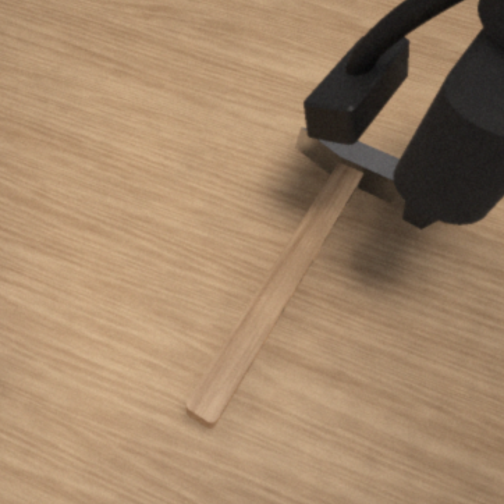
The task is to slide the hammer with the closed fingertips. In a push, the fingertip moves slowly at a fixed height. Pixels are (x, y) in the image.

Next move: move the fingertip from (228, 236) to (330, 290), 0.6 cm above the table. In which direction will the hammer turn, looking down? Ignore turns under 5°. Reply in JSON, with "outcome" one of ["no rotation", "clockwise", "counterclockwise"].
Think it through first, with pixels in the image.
In the image, it goes mostly right.
The center of mass is at (349, 179). Projected to the push's height, it's at (347, 183).
The push's line passes below the center of mass.
Pushing right, below the center of mass, turns it counterclockwise.
Answer: {"outcome": "counterclockwise"}
